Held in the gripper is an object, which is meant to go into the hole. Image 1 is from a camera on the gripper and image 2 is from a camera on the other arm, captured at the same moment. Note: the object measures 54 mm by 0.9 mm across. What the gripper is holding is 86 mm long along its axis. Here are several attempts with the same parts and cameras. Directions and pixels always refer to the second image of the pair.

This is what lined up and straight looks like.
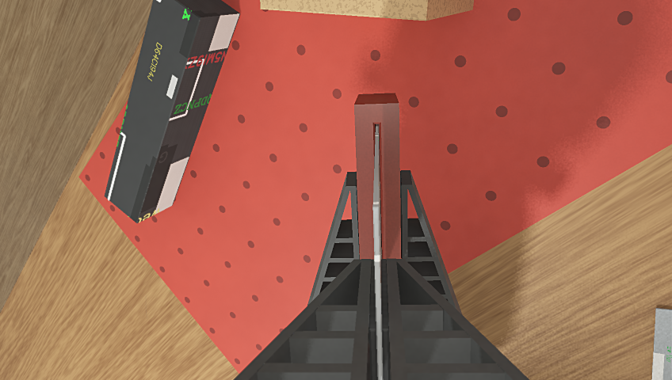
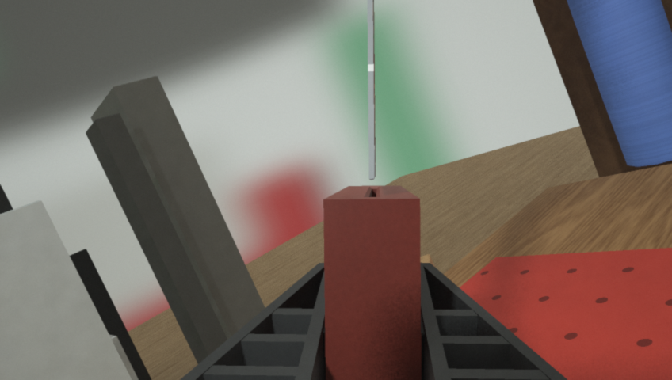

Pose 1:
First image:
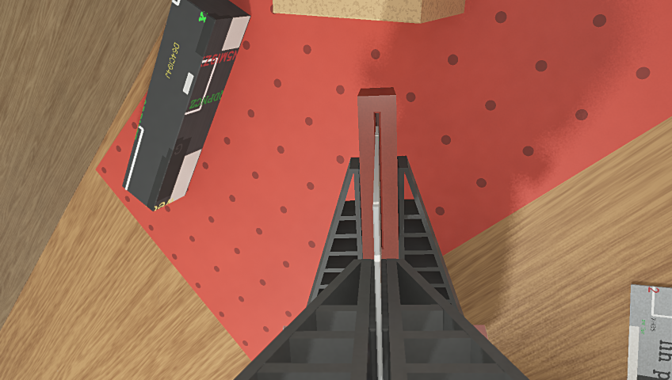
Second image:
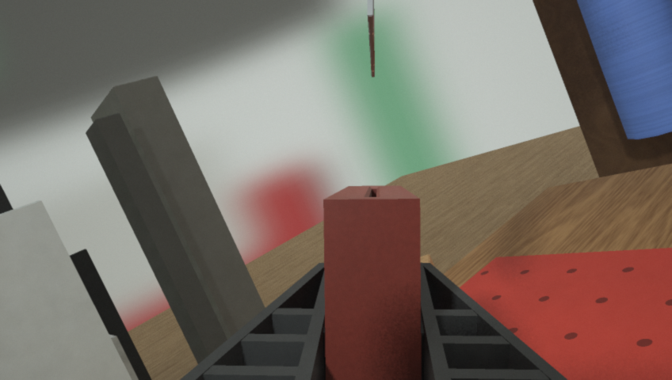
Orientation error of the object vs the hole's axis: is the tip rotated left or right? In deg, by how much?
0 degrees

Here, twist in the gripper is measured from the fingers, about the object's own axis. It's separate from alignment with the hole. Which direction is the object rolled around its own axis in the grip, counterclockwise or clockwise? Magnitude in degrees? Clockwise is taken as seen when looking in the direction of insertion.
0 degrees

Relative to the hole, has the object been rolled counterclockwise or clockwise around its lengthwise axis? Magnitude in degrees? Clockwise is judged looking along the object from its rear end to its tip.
0 degrees

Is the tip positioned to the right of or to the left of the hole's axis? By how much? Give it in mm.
0.0 mm

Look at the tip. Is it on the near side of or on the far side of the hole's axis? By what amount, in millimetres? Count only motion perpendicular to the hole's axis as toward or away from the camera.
0.2 mm to the near side

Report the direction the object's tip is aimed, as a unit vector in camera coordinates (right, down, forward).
[0.01, 1.00, 0.04]

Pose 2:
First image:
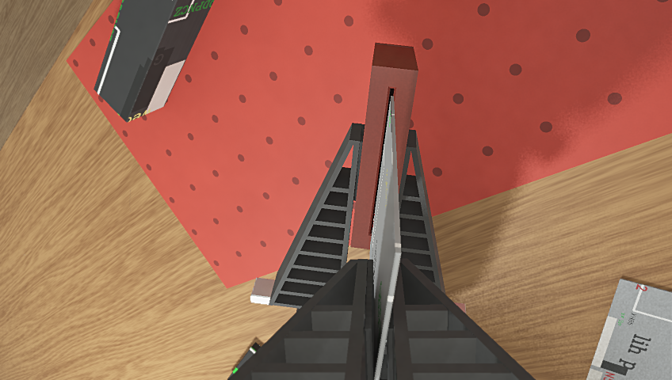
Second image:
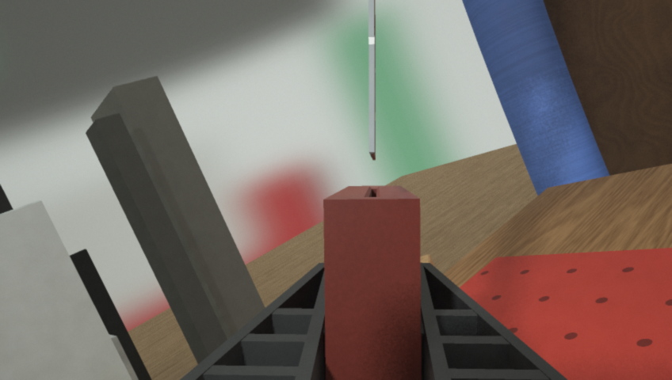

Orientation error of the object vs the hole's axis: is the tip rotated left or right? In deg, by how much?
0 degrees

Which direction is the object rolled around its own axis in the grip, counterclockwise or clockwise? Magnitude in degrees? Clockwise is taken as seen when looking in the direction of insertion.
8 degrees clockwise

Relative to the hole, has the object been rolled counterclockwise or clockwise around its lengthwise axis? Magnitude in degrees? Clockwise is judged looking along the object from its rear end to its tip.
0 degrees

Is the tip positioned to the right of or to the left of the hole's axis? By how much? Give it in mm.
0.0 mm

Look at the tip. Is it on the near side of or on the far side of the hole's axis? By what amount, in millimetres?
0.0 mm

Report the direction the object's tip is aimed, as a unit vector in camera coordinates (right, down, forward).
[0.00, 1.00, 0.03]

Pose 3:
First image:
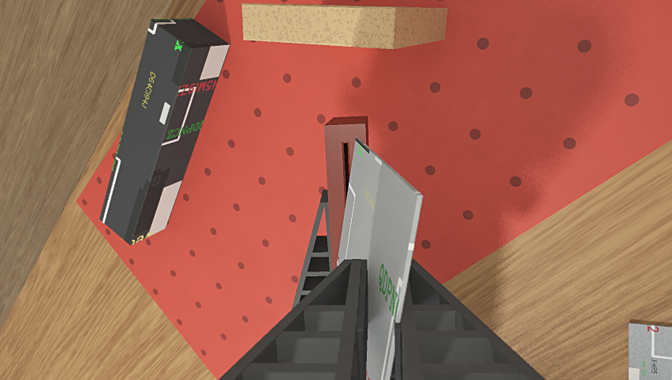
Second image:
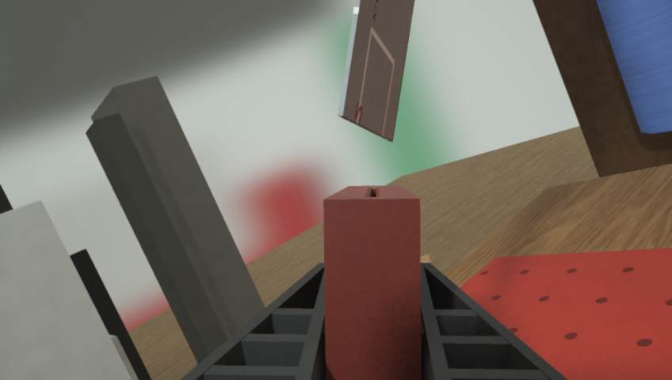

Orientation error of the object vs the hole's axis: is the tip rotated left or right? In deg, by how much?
9 degrees left

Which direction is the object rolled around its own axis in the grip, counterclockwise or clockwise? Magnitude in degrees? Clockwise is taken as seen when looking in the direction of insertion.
10 degrees clockwise

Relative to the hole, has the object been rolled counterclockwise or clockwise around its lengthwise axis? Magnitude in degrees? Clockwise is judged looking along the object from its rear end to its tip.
11 degrees clockwise

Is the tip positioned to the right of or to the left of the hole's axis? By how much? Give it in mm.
0.3 mm left

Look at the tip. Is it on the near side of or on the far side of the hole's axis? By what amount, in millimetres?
4.0 mm to the far side

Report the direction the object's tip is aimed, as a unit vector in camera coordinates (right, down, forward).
[-0.15, 0.99, 0.05]

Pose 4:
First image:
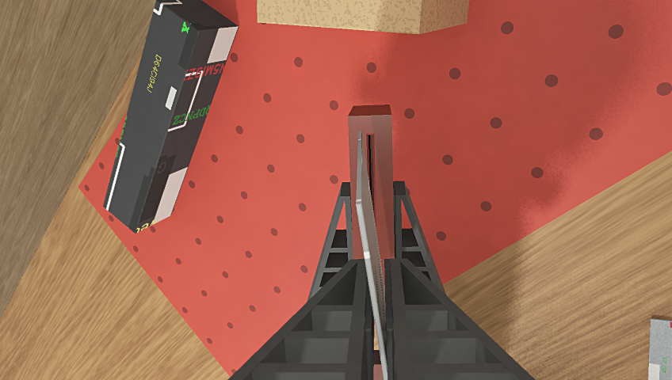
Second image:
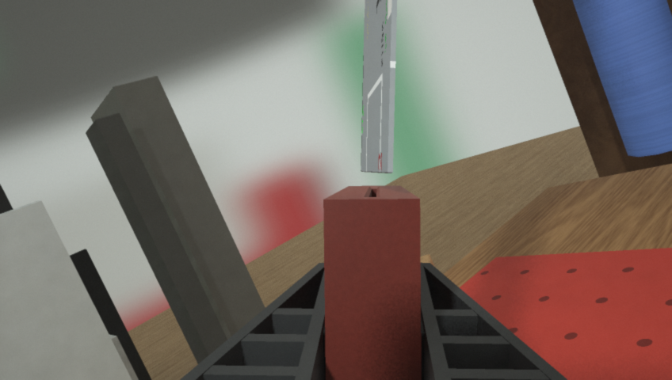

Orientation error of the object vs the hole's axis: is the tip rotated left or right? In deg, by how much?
2 degrees left

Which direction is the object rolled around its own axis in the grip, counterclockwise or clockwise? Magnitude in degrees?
7 degrees counterclockwise

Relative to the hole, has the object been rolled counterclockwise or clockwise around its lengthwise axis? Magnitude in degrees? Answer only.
7 degrees counterclockwise

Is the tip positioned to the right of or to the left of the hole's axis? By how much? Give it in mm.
0.1 mm left

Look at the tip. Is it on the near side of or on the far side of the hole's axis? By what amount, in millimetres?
2.5 mm to the far side

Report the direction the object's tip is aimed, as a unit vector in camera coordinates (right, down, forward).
[-0.02, 1.00, 0.04]

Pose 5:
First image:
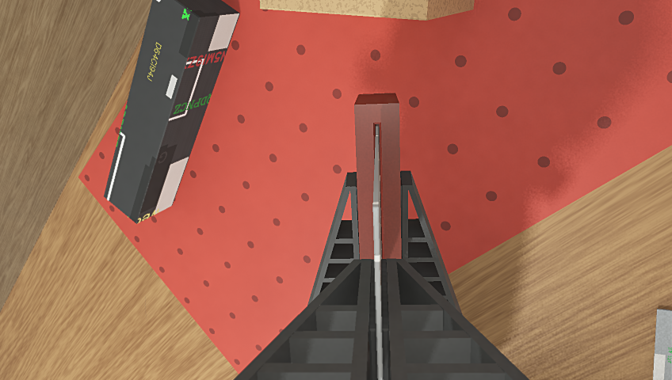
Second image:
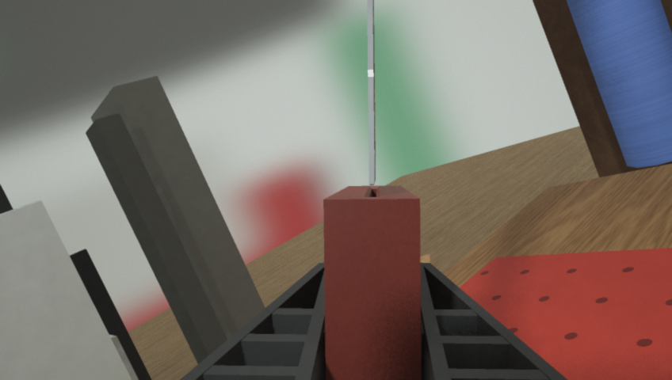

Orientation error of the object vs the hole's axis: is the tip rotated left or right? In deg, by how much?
0 degrees

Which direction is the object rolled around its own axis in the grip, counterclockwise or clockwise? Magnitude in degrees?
0 degrees

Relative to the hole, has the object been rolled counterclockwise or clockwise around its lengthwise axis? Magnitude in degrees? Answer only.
0 degrees

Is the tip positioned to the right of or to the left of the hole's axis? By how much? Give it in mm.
0.0 mm

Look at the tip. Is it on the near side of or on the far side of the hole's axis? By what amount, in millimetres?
0.1 mm to the near side

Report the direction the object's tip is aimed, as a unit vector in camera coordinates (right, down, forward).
[0.01, 1.00, 0.04]
